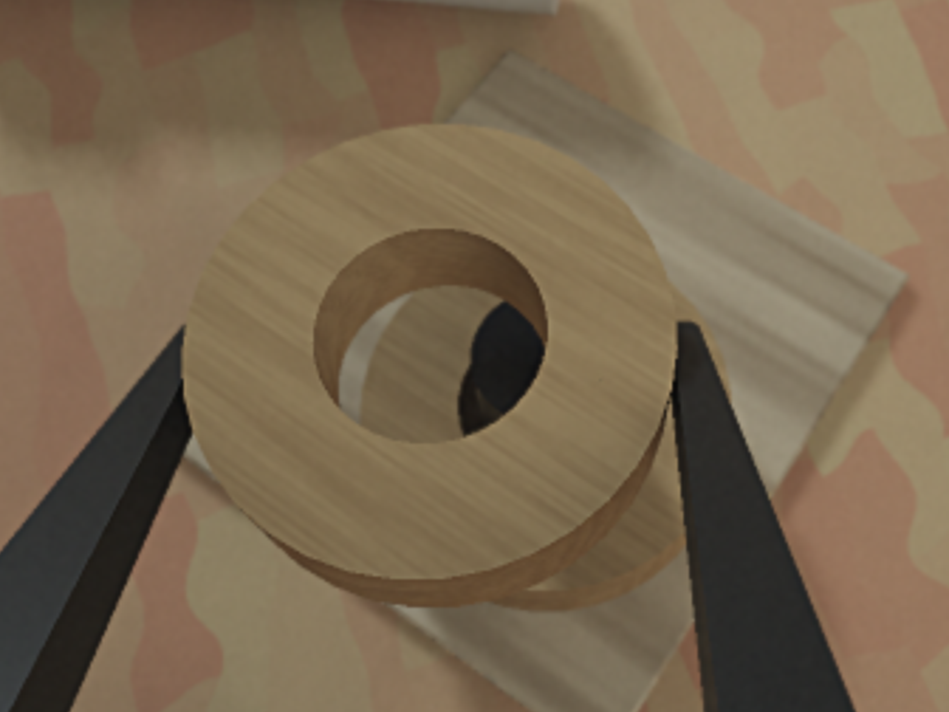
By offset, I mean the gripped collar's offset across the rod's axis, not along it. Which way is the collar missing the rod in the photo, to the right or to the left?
It's missing it to the left.
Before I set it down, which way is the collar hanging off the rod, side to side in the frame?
Left
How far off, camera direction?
4.9 mm too close to the camera.
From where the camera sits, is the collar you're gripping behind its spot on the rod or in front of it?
In front
